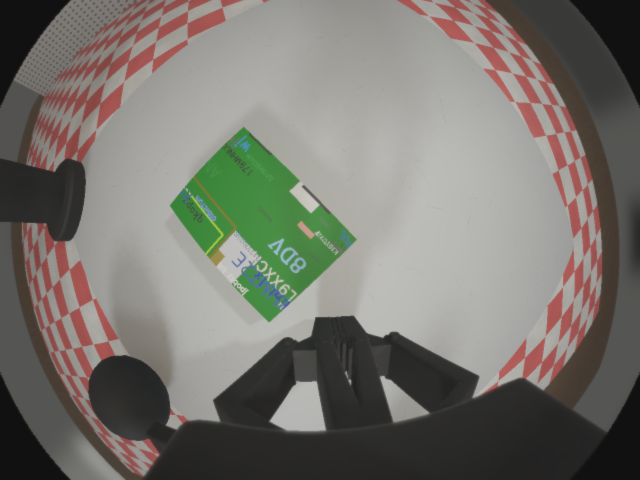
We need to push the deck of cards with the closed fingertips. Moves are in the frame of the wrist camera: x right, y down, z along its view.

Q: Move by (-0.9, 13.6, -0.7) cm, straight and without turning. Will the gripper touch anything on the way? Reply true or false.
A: false

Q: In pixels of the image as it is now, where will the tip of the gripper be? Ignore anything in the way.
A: (318, 464)

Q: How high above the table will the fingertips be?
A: 1.5 cm
